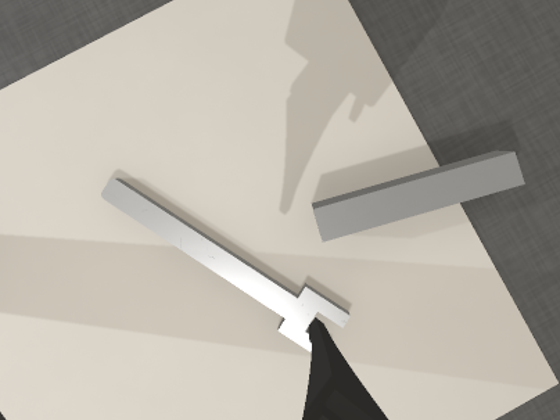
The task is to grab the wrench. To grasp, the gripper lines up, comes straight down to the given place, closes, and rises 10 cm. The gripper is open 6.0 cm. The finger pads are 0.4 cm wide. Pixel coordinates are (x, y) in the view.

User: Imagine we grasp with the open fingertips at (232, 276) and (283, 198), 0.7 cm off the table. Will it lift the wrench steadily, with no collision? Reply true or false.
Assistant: false
